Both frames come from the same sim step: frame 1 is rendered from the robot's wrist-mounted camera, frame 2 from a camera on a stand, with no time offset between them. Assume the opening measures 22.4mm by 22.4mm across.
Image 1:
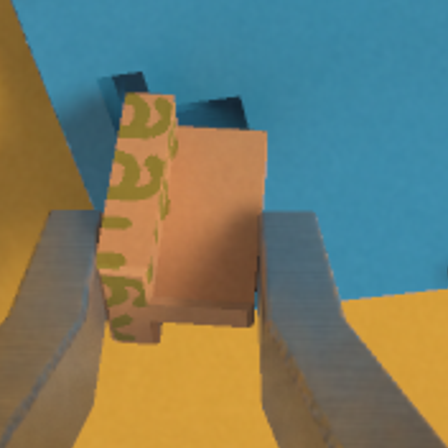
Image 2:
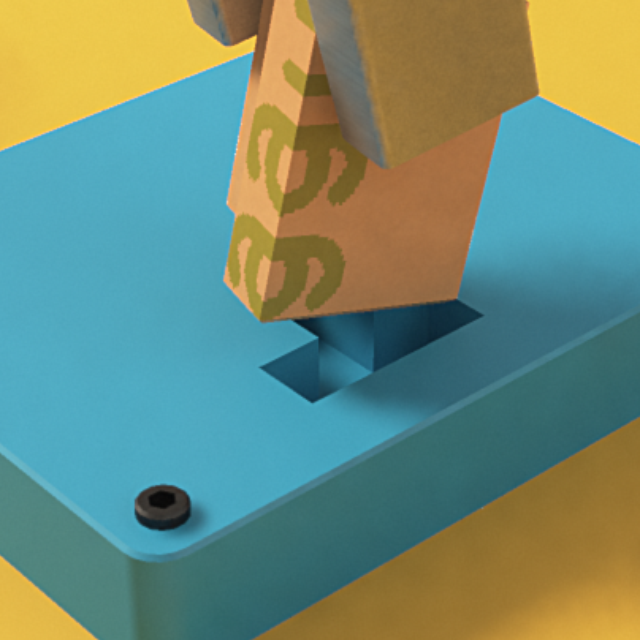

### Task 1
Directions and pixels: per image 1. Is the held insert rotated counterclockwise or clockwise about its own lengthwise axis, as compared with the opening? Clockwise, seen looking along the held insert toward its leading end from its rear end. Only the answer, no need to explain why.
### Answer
clockwise
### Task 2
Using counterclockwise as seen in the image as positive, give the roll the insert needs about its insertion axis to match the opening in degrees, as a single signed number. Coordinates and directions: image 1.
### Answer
12
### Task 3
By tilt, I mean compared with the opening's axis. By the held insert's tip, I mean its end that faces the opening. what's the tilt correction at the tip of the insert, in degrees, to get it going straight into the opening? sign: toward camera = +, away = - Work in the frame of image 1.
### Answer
-12°
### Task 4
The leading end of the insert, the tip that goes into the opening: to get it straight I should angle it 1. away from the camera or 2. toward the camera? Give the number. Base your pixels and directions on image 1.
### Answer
1
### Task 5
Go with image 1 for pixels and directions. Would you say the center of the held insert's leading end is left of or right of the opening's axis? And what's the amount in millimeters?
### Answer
right, 3.7 mm
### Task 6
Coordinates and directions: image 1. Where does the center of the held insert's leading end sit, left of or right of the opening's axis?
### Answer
right
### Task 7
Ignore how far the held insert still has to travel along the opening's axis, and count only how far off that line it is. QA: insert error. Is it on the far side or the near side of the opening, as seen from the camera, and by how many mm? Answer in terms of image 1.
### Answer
Near side, 0.6 mm
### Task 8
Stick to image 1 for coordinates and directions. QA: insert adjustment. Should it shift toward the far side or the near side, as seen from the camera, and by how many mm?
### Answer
Far side, 0.6 mm
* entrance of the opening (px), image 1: [178, 122]
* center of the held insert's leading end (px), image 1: [199, 136]
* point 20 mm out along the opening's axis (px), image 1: [166, 205]
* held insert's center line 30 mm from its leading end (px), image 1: [179, 297]
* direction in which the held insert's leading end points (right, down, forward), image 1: [0.08, -0.78, 0.62]
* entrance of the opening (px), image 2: [324, 310]
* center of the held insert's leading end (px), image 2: [304, 261]
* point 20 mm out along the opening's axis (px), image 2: [322, 132]
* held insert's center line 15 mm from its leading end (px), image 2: [332, 125]
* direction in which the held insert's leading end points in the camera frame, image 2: [-0.17, 0.85, 0.50]
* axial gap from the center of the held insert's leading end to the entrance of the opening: 3.7 mm
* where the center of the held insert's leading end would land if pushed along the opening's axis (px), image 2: [305, 292]
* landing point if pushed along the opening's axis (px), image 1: [201, 122]
